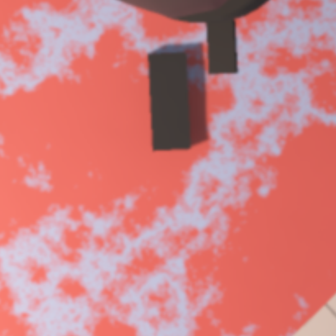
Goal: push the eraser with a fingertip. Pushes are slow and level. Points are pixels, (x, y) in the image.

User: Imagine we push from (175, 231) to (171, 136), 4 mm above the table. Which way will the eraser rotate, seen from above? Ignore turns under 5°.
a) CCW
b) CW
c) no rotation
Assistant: c
